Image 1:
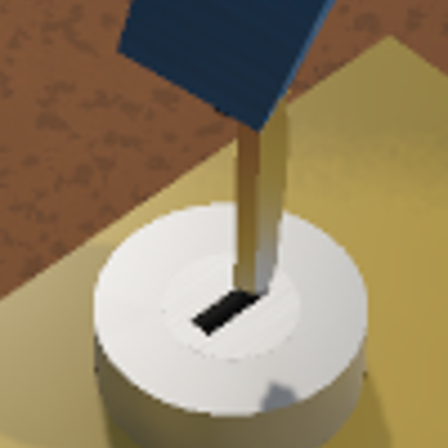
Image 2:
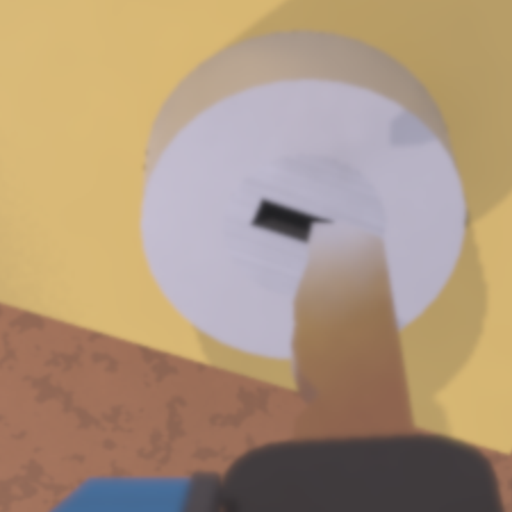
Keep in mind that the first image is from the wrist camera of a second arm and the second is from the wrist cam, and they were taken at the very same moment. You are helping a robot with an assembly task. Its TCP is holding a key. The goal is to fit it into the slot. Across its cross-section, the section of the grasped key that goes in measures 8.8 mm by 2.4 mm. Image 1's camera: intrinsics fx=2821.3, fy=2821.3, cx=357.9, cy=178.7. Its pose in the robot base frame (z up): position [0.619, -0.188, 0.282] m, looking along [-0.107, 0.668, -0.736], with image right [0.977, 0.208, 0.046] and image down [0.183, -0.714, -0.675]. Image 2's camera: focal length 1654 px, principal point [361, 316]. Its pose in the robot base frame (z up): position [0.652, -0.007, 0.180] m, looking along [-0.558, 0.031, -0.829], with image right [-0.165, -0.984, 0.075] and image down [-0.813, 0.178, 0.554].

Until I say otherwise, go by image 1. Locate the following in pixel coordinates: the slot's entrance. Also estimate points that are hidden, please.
[231, 305]
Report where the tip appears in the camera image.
[260, 279]
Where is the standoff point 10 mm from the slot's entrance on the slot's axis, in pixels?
[232, 244]
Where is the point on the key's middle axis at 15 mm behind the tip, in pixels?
[263, 182]
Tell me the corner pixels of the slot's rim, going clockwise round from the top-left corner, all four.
[189, 320], [253, 275], [272, 290], [208, 336]
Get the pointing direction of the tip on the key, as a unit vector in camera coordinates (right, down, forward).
[-0.05, 0.68, 0.74]
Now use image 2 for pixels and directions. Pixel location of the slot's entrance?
[304, 227]
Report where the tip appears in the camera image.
[329, 234]
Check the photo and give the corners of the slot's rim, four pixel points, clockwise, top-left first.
[262, 197], [358, 229], [345, 255], [250, 224]
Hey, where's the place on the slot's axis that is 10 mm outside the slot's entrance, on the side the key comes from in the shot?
[309, 286]
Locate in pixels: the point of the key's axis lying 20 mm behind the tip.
[344, 370]
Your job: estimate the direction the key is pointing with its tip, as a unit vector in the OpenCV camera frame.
[-0.07, -0.55, 0.83]
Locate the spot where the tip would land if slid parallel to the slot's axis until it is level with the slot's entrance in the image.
[323, 188]
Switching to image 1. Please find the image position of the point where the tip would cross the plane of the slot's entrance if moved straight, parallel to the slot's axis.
[258, 329]
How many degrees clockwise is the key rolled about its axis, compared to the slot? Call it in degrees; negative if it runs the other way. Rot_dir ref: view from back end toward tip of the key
-24
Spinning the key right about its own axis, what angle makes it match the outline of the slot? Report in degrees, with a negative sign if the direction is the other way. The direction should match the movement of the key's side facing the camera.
-24
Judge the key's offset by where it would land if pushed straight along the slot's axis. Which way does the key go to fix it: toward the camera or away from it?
Away from the camera, 3.2 mm.
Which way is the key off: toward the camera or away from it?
Toward the camera, 3.2 mm.
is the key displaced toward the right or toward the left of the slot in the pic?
toward the right
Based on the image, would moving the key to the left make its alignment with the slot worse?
No
